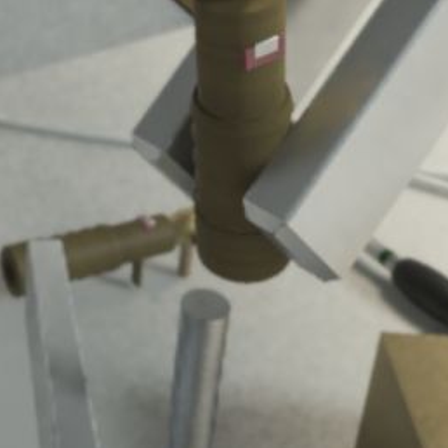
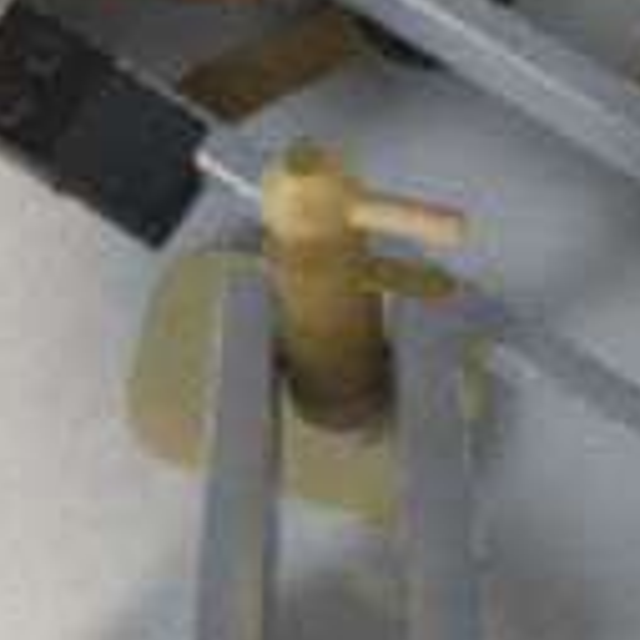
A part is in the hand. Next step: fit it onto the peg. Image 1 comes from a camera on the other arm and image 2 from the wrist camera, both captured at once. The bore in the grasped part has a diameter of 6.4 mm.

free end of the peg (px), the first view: [205, 304]
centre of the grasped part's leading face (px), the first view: [243, 249]
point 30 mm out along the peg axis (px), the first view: [230, 93]
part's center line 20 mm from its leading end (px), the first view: [241, 123]
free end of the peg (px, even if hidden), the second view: [370, 379]
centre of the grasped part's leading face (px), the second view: [339, 382]
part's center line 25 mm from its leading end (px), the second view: [324, 287]
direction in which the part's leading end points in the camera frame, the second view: [0.06, 0.55, 0.83]
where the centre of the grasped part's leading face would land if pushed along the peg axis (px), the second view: [339, 393]
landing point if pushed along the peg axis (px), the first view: [234, 314]

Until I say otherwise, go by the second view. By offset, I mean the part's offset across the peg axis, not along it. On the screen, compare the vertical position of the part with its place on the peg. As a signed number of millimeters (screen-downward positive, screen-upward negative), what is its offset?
+2 mm

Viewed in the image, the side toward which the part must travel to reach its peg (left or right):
Right

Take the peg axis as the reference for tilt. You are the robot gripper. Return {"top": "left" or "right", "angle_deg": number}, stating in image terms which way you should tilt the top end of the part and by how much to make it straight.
{"top": "right", "angle_deg": 3}

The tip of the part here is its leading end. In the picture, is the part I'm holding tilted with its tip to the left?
No

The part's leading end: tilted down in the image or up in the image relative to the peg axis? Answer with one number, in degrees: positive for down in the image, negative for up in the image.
14

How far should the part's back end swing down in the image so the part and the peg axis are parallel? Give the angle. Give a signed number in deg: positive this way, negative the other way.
14
